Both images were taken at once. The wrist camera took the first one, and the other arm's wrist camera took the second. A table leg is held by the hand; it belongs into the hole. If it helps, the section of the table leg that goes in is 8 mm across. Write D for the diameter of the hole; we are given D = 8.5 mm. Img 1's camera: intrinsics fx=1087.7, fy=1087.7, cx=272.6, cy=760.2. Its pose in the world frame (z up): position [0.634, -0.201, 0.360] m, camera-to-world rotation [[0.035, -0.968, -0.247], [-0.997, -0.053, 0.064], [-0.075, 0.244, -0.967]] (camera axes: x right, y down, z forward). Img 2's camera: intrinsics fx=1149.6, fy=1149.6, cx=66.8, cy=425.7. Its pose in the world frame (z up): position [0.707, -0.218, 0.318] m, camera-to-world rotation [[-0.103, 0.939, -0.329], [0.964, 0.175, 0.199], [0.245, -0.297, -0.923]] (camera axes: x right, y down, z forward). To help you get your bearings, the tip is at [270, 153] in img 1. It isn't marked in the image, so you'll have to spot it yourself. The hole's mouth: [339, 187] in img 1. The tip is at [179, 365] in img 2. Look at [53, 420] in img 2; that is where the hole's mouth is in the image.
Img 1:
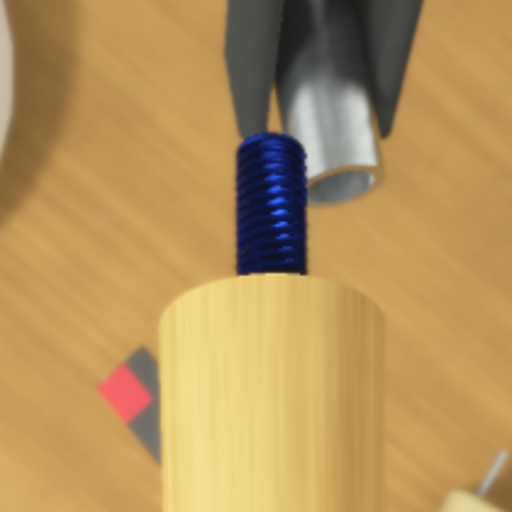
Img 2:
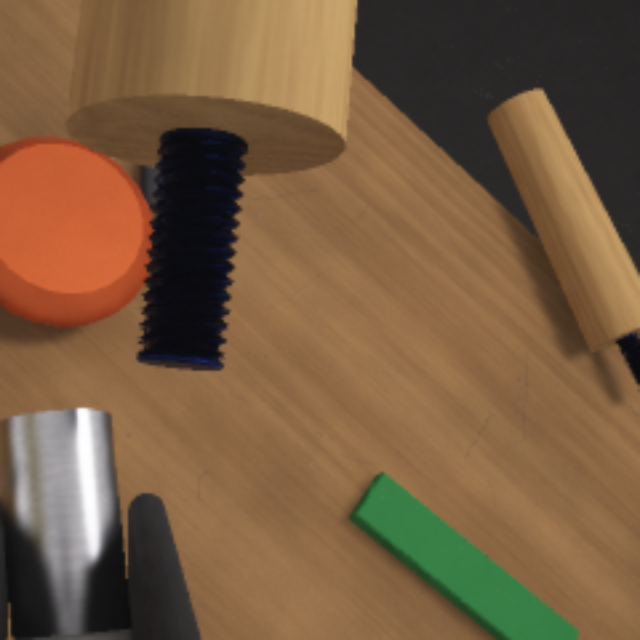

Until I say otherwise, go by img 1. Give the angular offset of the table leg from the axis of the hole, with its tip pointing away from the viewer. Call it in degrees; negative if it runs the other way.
11

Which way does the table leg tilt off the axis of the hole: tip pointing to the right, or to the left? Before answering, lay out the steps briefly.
Tip at [270, 153]
30 mm back along its center line: [273, 424]
If it were straight, that would be at [320, 432]
The difference has a component of 41.8 px to the left
At about 9.22 px/mm, that's 41.8 / 9.22 = 4.5 mm
Its back end leans asin(4.5 / 30) = 9° that way, so its tip points to the right
So: Right

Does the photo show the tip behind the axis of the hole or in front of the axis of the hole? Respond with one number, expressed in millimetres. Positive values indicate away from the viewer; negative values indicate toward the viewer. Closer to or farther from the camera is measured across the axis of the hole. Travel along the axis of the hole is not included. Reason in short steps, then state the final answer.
Img 1: tip at [270, 153], hole at [339, 187]
Img 2: tip at [179, 365], hole at [53, 420]
Let g be the gap along the axis, d the offset away from img 1's camera, and s the offset to the right in img 1
s ≈ -7.1 mm
In img 1 it looks -4.8 mm out along the axis: 0.93 g + 0.36 d + 0.01 s = -4.8
In img 2 it looks 3.8 mm out along the axis: 0.99 g - 0.15 d + 0.04 s = 3.8
Solving: g = 1.5 mm, d = -17.1 mm
So: -17.1
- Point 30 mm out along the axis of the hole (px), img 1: [381, 433]
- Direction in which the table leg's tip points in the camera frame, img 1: [-0.01, -1.00, 0.07]
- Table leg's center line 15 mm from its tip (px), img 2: [197, 194]
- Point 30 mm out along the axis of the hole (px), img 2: [27, 134]
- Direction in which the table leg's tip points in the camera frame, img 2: [-0.11, 0.99, -0.02]
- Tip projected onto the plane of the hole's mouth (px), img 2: [181, 382]
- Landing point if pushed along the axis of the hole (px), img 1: [268, 139]

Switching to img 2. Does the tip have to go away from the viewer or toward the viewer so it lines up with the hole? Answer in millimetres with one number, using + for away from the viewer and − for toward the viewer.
14.0
